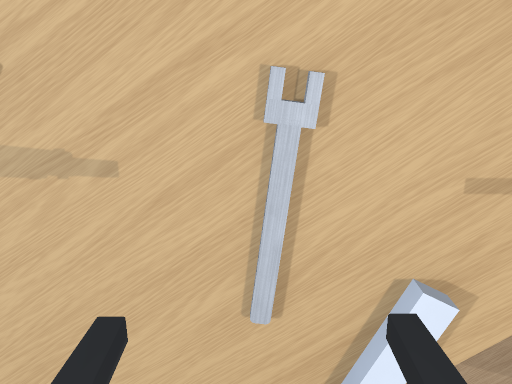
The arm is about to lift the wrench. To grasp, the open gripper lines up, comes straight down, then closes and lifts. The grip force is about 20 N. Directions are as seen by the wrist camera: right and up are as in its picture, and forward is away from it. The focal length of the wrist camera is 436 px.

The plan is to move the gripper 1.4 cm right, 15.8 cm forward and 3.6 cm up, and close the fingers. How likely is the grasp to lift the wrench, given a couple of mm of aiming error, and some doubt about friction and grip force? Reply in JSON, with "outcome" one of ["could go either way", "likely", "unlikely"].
{"outcome": "likely"}

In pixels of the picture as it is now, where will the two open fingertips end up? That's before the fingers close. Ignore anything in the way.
(215, 203) and (337, 202)

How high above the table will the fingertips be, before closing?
0.5 cm

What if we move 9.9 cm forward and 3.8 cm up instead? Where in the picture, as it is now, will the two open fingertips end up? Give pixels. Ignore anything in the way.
(180, 203) and (332, 201)
